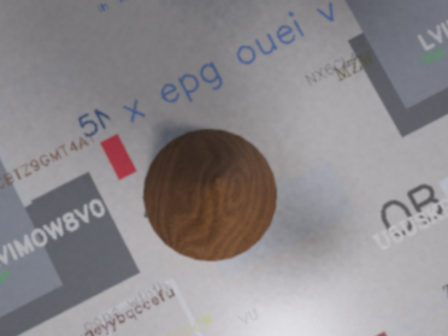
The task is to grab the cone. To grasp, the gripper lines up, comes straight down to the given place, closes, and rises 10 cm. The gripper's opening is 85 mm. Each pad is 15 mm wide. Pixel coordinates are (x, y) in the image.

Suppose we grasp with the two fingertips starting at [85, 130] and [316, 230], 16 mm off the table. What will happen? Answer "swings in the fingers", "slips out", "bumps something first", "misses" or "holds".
slips out
